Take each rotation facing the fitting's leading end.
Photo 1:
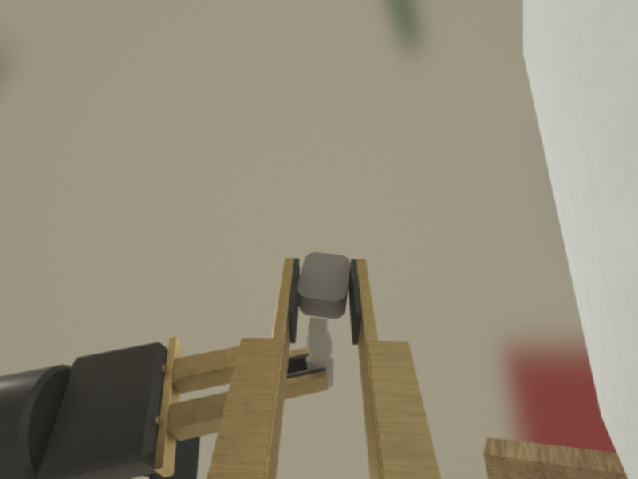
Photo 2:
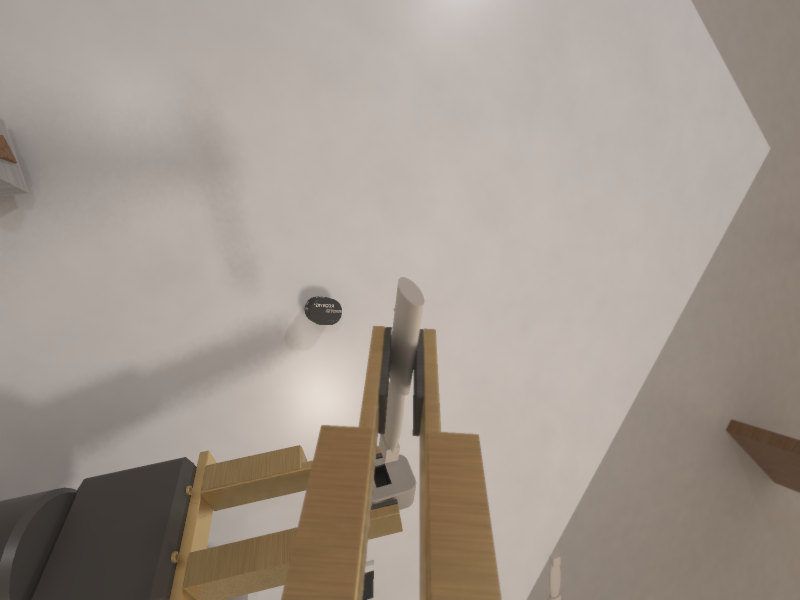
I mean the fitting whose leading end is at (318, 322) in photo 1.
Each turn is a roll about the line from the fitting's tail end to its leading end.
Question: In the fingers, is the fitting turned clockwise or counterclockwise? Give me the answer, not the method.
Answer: Clockwise
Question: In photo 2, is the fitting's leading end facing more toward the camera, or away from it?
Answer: Away
